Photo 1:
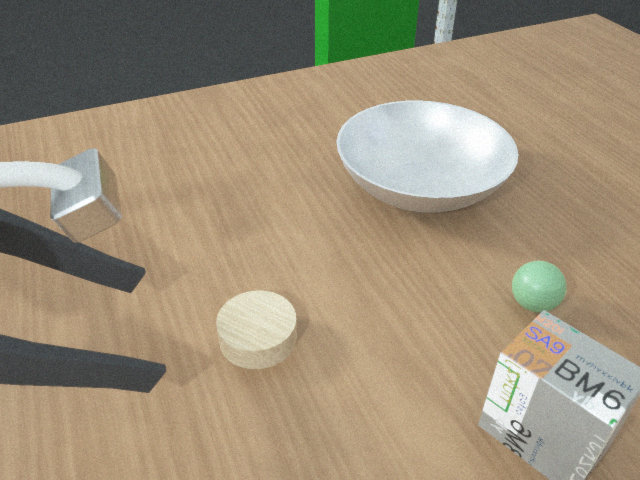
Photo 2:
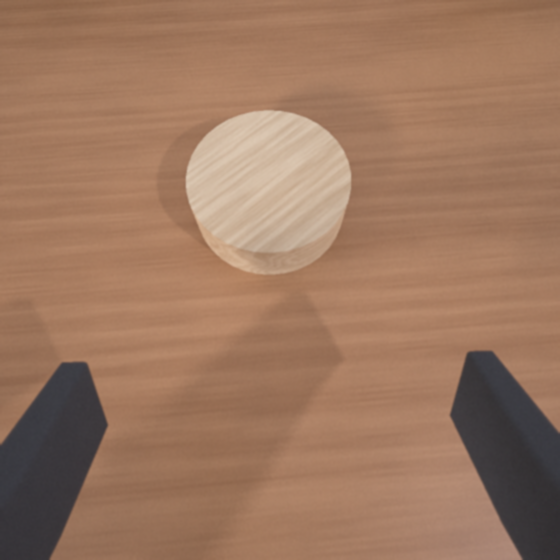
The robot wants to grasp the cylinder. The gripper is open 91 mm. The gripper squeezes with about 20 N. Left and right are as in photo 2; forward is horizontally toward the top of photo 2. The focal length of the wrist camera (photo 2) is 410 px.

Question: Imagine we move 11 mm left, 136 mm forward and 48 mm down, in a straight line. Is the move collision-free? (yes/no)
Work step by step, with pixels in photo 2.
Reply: Path of the gripper's tip: (278, 391) to (256, 102)
Height above the table: 48 mm to 0 mm
After 118 mm, a finger hits the table at (373, 157).
Answer: no

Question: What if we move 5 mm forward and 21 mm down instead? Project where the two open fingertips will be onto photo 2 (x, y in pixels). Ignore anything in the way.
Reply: (130, 382) and (426, 374)
